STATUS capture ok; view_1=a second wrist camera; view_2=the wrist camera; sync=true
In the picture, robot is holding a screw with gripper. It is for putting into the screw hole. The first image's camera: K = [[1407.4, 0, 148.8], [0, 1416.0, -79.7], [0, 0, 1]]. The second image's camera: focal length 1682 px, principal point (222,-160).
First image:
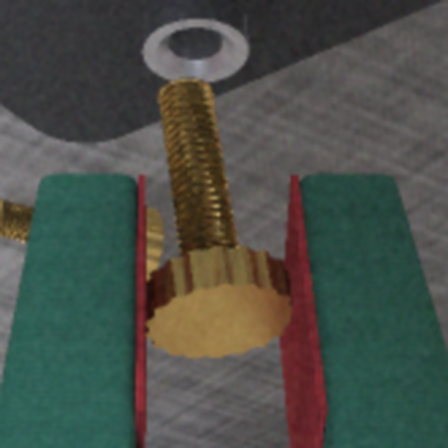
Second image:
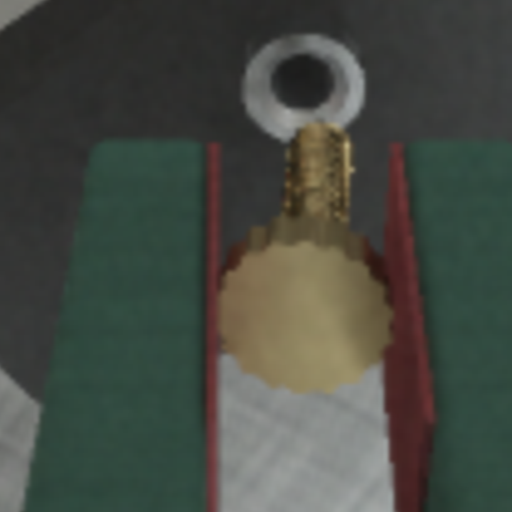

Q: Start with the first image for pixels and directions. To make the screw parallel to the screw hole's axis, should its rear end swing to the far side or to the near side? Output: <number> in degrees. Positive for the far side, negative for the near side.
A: 0.5
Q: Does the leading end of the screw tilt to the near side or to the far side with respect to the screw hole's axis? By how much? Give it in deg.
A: far side, 0.5°
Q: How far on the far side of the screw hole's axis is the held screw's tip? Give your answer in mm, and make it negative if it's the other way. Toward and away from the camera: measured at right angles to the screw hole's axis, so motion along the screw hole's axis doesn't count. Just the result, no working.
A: -2.0
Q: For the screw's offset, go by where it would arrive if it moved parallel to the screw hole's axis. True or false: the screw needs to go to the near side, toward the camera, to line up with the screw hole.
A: False
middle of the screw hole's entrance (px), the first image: (195,52)
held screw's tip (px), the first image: (184,92)
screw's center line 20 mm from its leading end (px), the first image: (216,296)
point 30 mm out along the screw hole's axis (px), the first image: (204,357)
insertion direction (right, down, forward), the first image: [0.00, -0.74, 0.68]
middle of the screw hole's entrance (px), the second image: (303,89)
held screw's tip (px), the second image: (321,147)
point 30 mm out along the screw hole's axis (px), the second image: (324,306)
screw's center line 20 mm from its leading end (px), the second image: (305,298)
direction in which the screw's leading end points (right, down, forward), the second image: [0.11, -0.34, 0.94]
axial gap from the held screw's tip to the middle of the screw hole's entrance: 6.0 mm
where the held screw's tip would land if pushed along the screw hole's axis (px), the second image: (317,110)
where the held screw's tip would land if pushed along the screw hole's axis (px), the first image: (183,39)
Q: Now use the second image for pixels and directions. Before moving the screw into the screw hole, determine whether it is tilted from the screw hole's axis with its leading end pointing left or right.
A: right
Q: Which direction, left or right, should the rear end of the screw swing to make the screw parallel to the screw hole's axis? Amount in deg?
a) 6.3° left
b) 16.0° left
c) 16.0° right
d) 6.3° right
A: d
